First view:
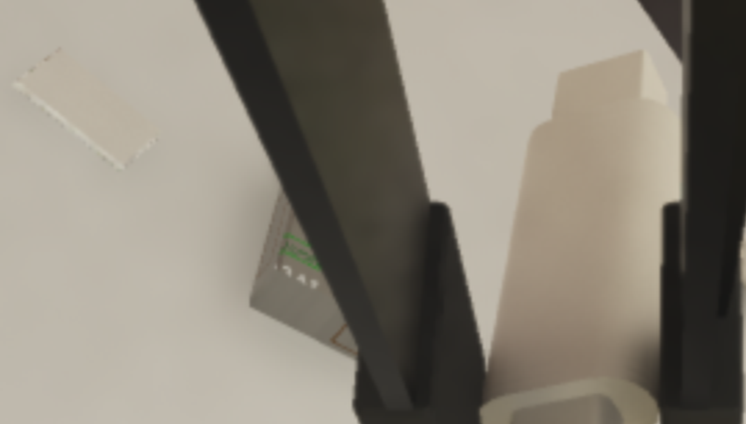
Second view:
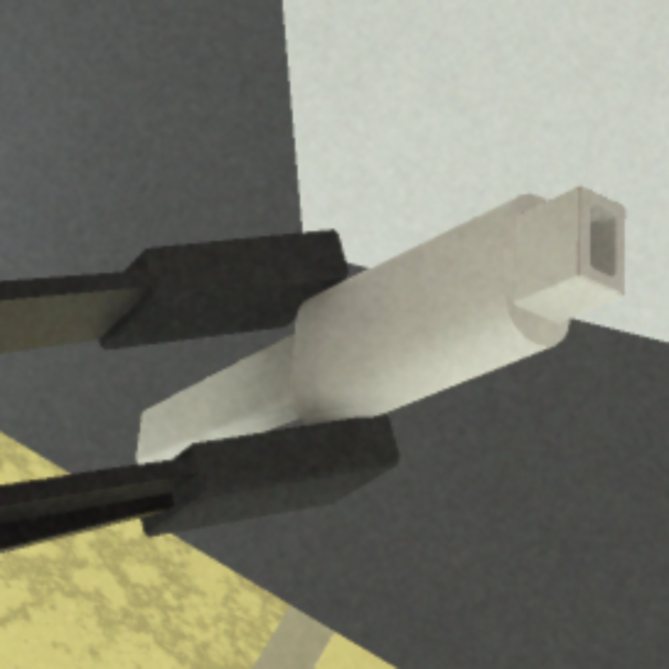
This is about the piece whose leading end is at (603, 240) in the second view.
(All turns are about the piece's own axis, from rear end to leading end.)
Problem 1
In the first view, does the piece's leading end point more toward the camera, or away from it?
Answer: away
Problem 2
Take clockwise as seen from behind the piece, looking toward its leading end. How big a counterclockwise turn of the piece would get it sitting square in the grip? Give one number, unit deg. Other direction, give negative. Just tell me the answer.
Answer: -21
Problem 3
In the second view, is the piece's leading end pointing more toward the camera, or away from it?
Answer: toward
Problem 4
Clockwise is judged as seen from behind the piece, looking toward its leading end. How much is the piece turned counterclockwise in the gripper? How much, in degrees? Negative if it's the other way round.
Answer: 21
